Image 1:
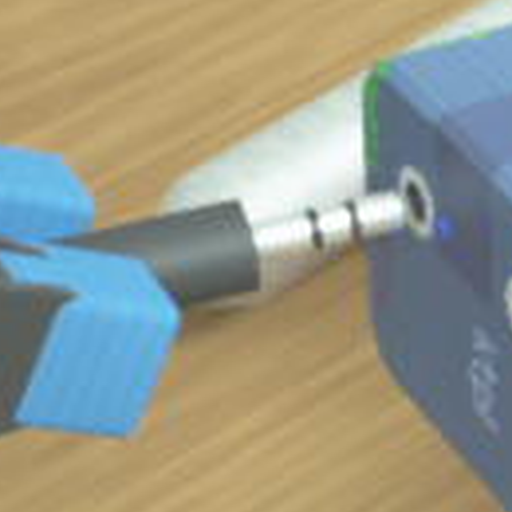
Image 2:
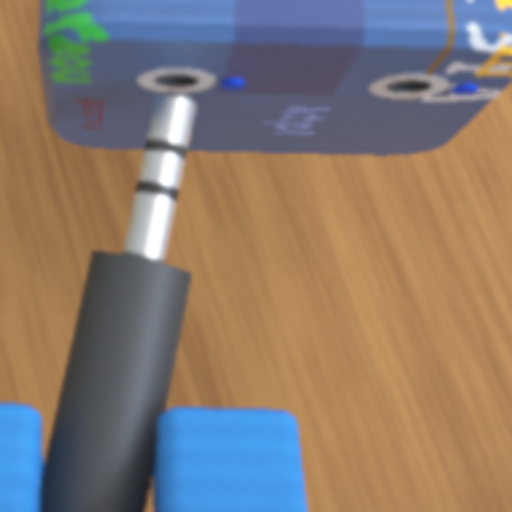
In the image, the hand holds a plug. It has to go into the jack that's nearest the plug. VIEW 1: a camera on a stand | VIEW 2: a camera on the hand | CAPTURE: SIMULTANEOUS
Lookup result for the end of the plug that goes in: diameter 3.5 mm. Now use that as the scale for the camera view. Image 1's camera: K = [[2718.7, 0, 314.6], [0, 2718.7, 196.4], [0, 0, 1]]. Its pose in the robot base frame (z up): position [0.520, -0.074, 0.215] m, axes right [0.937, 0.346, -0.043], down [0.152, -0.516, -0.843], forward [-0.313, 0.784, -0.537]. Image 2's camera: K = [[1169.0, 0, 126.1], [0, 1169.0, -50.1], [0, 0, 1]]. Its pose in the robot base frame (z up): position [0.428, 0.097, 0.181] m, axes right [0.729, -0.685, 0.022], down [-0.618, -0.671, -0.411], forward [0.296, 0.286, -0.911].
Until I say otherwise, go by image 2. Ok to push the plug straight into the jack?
Not yet. Swing the plug's rear end 12° to the right and 3° toward the viewer, pivoting on its tip. Then push it straight in.
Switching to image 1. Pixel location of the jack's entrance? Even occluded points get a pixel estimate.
(416, 201)
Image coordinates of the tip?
(403, 207)
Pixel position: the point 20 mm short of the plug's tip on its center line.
(181, 259)
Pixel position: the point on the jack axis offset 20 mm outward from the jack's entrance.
(207, 264)
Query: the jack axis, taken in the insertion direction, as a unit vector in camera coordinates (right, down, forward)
[0.90, -0.26, 0.34]
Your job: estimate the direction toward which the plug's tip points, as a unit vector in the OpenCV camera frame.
[0.96, -0.22, 0.15]
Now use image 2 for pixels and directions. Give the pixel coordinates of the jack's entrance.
(176, 80)
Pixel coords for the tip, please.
(177, 96)
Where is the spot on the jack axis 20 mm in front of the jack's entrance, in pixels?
(176, 327)
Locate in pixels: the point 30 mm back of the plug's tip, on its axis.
(96, 476)
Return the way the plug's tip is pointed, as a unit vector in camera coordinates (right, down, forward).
[0.22, -0.91, 0.34]
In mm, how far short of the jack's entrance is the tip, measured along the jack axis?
1.3 mm
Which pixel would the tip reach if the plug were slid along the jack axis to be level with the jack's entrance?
(177, 81)
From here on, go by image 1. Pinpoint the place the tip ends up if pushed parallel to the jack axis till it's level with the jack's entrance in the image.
(416, 204)
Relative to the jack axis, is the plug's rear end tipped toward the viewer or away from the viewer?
away
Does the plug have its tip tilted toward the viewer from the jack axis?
yes
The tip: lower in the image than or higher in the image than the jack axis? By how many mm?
lower, 0.2 mm
